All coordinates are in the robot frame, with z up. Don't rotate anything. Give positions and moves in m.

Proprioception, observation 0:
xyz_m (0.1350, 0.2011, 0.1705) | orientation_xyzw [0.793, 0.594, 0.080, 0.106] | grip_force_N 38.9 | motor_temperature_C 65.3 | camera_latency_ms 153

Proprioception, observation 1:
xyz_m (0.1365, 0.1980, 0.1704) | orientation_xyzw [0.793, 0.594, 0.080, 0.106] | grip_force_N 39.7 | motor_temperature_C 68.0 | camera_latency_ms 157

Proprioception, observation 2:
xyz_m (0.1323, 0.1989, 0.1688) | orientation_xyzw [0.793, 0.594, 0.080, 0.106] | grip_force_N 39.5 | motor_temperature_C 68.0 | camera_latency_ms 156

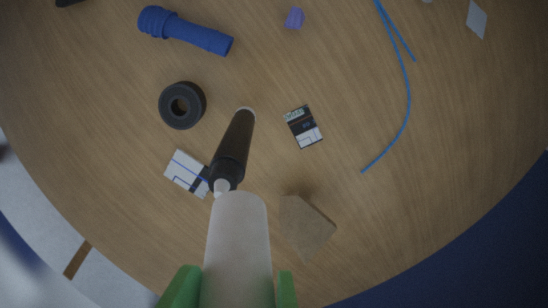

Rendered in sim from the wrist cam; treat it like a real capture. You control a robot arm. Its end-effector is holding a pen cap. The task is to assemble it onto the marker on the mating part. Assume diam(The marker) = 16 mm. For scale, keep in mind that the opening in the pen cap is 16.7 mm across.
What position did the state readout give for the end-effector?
(0.1323, 0.1989, 0.1688)
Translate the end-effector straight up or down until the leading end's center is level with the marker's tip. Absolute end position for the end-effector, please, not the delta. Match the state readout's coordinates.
(0.1323, 0.1989, 0.1492)
